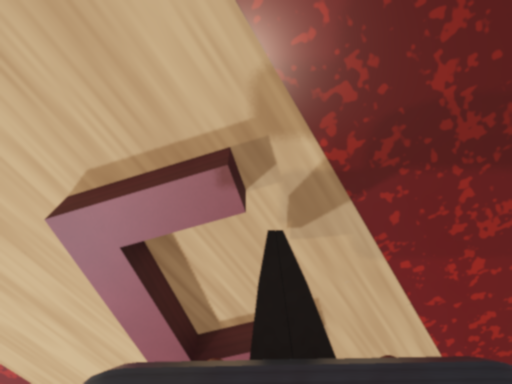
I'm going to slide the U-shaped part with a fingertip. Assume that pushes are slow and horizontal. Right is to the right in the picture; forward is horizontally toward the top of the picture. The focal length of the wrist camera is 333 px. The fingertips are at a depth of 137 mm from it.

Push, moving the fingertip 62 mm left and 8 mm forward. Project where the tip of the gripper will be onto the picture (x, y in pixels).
[118, 231]

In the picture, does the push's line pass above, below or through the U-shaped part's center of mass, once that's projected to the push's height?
Above it

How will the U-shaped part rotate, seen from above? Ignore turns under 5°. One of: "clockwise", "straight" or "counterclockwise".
counterclockwise
